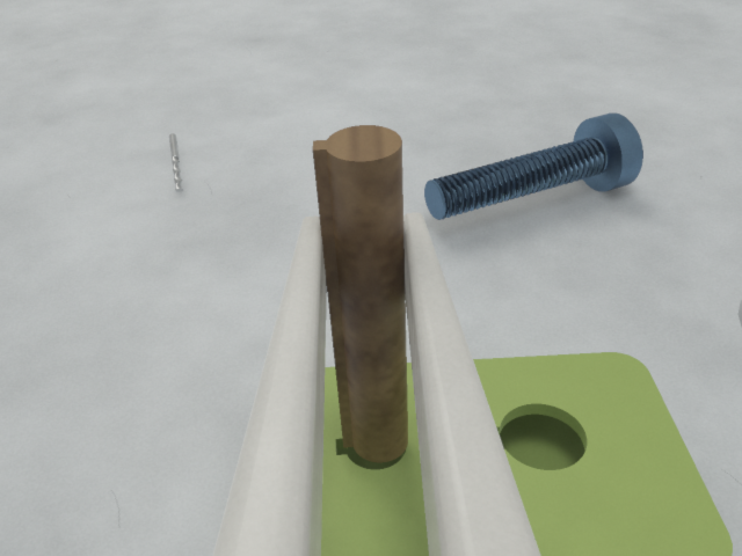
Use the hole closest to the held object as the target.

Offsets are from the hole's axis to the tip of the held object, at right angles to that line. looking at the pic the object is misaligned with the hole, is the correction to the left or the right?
to the left
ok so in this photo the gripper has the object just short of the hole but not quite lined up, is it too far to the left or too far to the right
too far to the right
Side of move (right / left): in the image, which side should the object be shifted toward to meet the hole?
Left
